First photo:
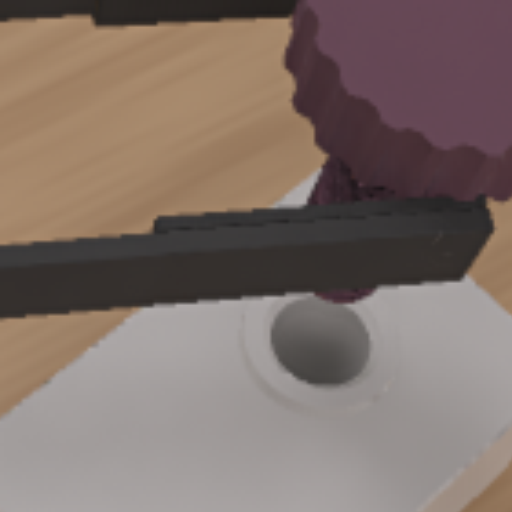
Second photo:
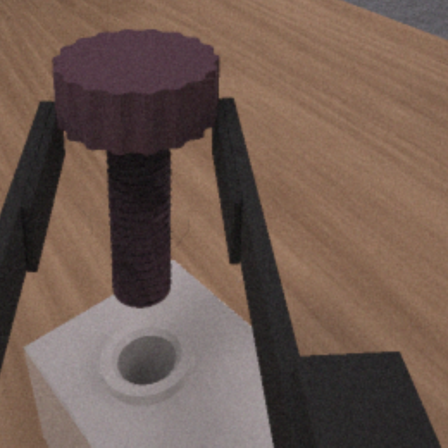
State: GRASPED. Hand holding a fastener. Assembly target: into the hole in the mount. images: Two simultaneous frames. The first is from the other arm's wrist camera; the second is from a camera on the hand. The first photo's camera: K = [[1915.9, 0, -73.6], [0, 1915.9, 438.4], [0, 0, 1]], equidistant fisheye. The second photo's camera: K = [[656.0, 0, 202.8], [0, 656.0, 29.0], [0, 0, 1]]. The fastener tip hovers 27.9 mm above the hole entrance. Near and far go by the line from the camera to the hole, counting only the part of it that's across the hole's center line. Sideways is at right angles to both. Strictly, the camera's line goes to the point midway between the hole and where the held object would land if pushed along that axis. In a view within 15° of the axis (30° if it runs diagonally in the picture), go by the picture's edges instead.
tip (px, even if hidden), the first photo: (337, 259)
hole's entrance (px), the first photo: (322, 336)
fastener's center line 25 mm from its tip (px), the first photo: (377, 180)
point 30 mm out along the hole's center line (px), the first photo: (362, 240)
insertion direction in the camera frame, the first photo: [-0.03, 0.44, 0.90]
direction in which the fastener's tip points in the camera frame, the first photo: [-0.04, 0.36, 0.93]
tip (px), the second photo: (142, 287)
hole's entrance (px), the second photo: (146, 355)
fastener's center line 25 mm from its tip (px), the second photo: (140, 209)
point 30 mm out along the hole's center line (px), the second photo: (134, 271)
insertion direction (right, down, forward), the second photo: [0.07, 0.93, 0.36]
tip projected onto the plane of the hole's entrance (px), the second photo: (152, 366)
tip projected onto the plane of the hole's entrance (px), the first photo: (301, 347)

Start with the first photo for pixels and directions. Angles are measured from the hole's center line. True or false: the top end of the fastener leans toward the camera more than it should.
True

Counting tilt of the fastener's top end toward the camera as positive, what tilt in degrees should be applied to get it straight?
-4.3°

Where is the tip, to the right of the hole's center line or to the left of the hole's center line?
left

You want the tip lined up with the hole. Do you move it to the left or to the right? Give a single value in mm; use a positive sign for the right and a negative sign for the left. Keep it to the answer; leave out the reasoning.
2.5

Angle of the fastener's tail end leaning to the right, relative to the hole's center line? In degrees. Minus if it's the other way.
2.8

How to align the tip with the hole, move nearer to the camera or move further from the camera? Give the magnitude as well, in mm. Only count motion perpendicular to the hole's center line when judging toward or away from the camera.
3.7 mm further

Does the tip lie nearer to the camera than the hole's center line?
yes
